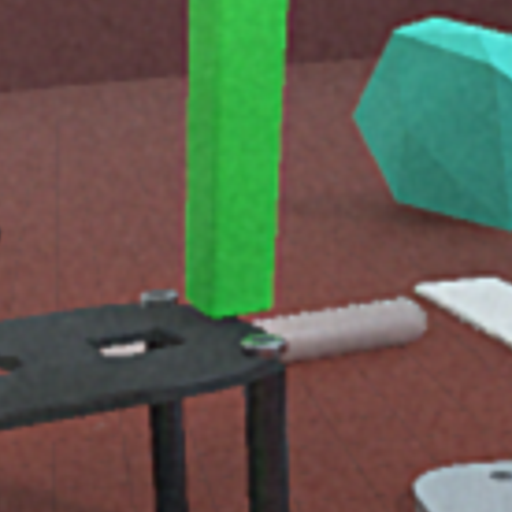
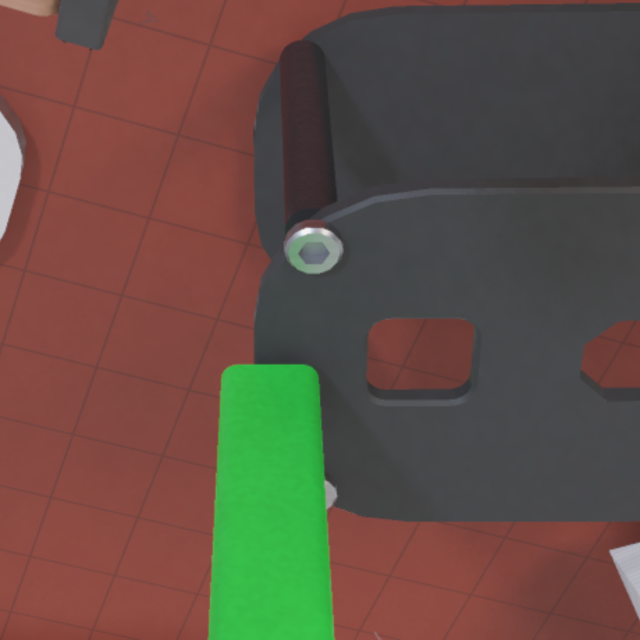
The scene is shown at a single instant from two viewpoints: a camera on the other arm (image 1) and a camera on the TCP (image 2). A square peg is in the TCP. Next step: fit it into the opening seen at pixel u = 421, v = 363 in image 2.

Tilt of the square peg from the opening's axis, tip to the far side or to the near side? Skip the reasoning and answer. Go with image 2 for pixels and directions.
Far side
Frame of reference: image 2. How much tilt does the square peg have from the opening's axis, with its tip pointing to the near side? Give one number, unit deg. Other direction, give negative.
-8
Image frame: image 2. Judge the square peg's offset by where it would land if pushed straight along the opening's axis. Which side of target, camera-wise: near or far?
Far.
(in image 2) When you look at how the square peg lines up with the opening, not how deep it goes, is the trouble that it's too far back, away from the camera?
Yes
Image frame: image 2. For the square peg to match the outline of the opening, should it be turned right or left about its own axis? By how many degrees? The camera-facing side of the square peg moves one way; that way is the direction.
0°
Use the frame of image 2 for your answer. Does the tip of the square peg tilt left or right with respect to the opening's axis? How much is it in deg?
0°
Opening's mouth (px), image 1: [135, 340]
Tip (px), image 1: [227, 305]
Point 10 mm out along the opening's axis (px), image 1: [130, 261]
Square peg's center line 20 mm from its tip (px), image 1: [232, 152]
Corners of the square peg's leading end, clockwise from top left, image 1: [186, 299], [241, 290], [270, 310], [212, 320]
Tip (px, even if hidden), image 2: [270, 402]
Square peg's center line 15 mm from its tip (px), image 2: [270, 504]
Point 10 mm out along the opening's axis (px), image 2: [432, 438]
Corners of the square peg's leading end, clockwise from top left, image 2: [227, 366], [312, 366], [312, 437], [228, 437]
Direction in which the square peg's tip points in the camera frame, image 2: [0.03, -0.39, 0.92]
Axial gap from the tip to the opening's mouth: 1.7 mm
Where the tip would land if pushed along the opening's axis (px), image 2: [270, 389]
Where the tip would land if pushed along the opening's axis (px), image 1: [228, 317]
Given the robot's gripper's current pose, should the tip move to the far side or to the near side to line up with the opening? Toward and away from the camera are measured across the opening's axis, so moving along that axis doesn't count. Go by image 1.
Near side
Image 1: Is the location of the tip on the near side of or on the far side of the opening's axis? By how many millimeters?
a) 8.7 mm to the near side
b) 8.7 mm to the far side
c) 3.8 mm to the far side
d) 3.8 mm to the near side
b
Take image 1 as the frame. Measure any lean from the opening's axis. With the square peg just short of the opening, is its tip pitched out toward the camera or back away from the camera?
Back away from the camera
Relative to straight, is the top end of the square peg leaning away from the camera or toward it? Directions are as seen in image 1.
It leans 8 degrees toward the camera.
